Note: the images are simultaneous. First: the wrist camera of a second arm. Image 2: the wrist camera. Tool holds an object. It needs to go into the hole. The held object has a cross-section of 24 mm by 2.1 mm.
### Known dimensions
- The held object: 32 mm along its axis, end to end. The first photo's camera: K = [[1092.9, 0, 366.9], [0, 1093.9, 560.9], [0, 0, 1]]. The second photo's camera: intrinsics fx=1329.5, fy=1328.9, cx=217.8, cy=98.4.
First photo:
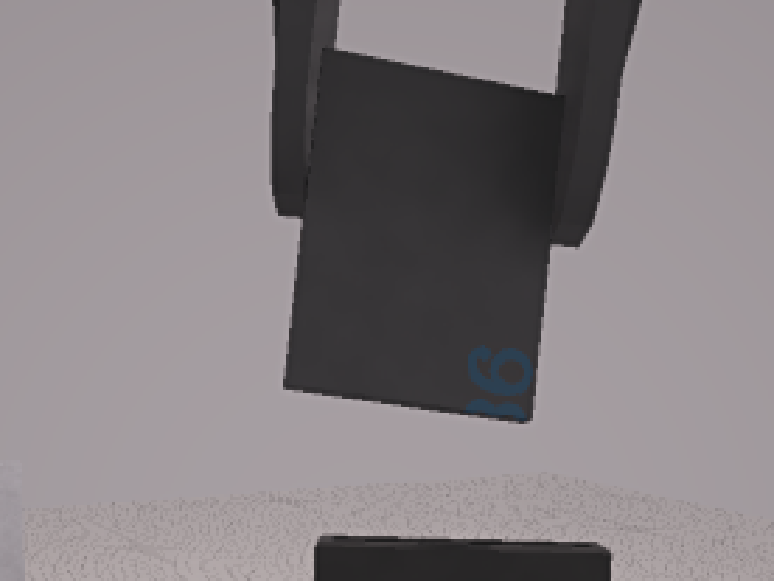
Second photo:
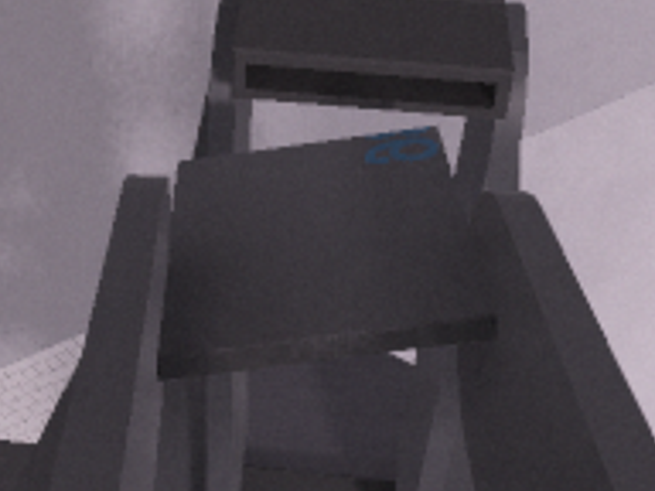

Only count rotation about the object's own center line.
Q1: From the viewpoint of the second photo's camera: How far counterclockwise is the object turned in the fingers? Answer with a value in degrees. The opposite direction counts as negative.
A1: 12
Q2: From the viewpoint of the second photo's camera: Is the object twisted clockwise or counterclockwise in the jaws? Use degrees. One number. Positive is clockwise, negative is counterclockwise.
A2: -12
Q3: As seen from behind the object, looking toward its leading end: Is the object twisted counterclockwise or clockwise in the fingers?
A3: counterclockwise
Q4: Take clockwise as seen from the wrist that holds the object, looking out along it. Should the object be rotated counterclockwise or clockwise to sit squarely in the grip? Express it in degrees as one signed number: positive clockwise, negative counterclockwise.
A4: 12
